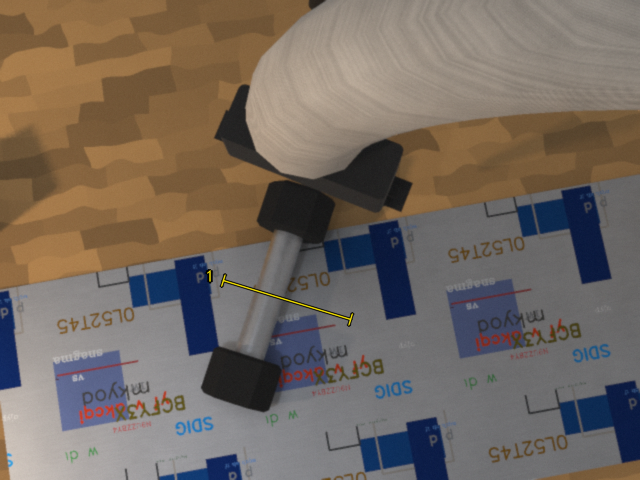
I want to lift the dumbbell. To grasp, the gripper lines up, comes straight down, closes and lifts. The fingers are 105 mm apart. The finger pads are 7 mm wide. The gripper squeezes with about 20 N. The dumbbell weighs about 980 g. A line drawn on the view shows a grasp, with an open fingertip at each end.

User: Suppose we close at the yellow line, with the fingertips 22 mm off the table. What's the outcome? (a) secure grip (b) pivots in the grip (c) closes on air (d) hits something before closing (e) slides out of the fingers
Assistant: a
